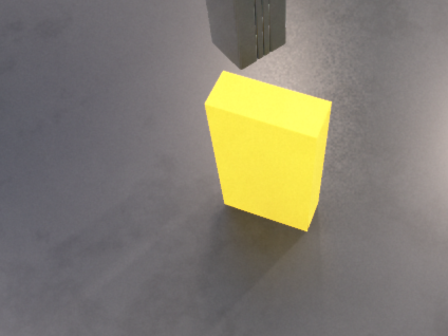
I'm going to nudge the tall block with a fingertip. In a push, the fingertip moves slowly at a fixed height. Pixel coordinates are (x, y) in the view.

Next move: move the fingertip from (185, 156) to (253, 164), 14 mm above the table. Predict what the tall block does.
It slides, and turns clockwise by about 35° (seen from above).
